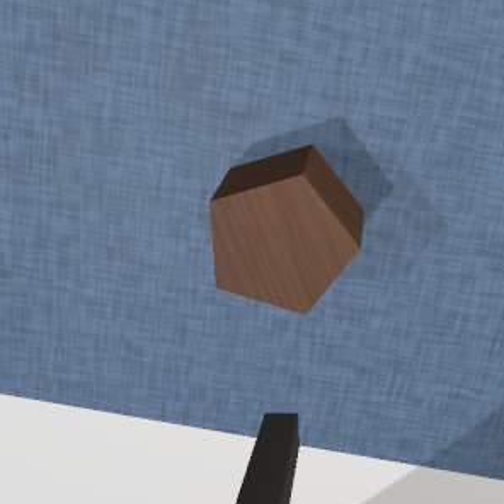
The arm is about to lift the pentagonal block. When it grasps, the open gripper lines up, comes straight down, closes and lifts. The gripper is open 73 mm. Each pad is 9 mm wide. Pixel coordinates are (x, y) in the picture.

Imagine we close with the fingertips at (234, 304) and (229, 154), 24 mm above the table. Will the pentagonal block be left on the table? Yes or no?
No
